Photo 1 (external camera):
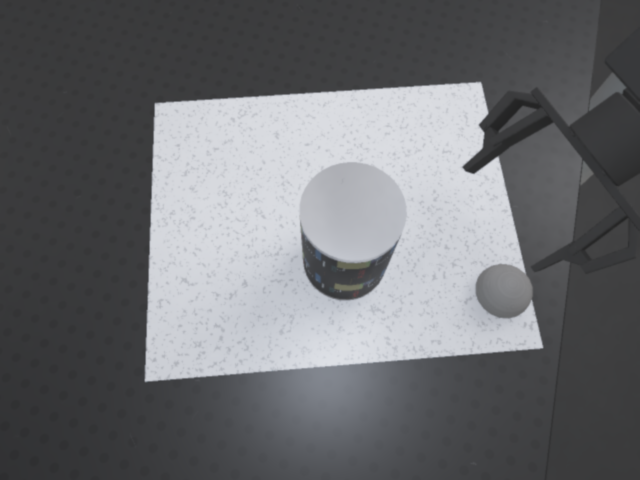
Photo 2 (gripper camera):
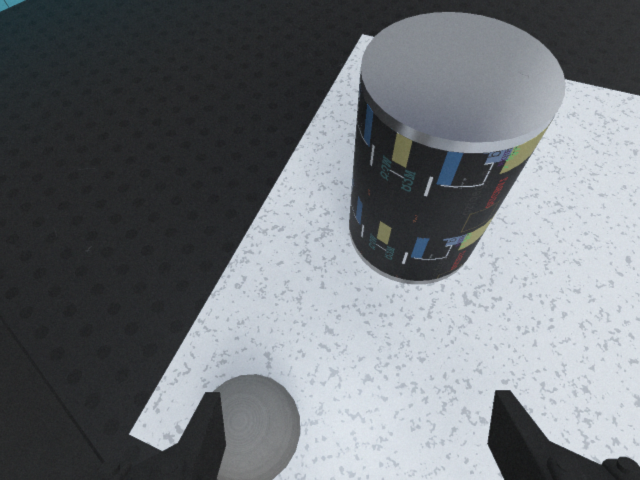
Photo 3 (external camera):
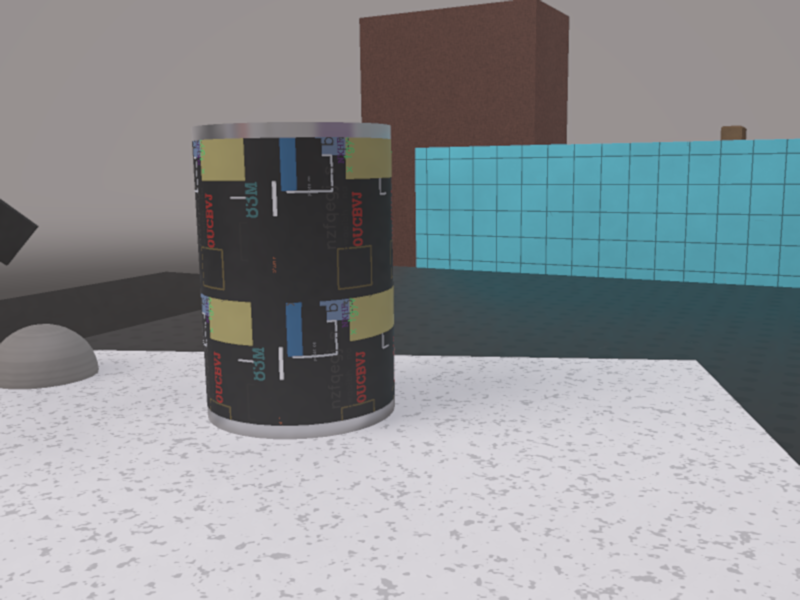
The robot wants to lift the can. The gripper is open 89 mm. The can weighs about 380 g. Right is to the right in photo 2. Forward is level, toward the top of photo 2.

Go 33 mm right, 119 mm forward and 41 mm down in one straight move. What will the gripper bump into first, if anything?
The can
